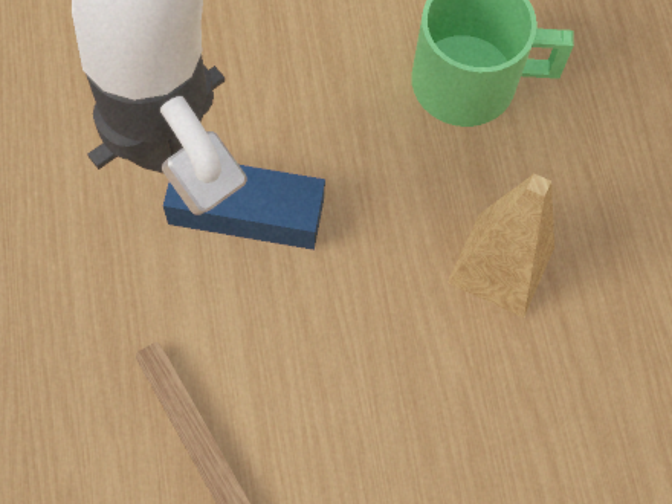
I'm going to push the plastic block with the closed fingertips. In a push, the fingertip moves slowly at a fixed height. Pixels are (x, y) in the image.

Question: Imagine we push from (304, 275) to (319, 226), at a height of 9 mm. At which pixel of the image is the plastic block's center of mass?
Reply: (245, 202)

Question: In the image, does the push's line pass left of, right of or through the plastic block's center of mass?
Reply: Right of it

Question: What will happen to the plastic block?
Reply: It slides, and turns counterclockwise by about 20° (seen from above).
